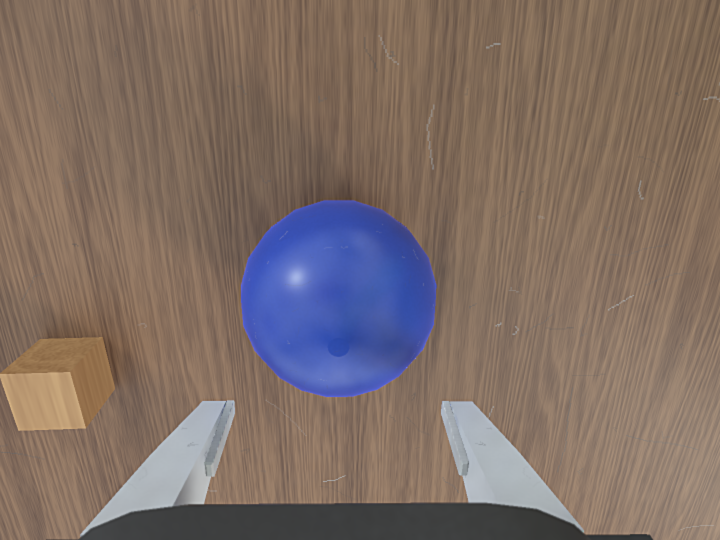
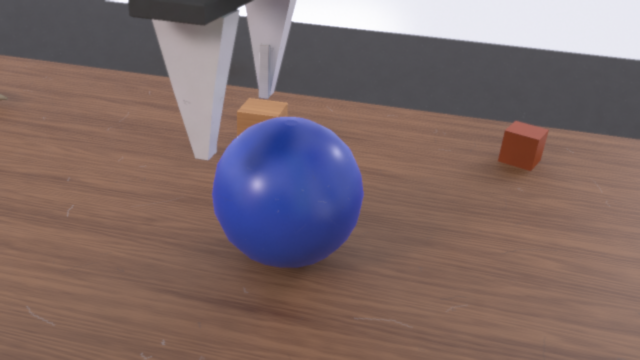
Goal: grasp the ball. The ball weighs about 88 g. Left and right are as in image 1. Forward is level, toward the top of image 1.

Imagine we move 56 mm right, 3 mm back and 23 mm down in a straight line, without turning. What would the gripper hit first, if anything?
The ball
